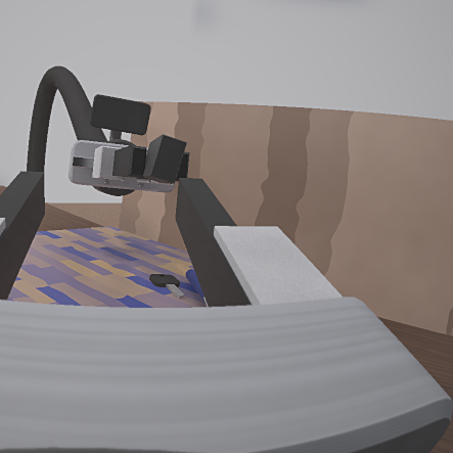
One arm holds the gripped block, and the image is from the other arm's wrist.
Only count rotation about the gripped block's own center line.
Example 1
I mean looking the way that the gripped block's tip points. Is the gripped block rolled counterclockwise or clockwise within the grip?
Counterclockwise

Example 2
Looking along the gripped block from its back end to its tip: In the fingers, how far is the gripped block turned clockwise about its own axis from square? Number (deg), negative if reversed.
-12

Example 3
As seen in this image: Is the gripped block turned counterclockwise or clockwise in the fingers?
Clockwise
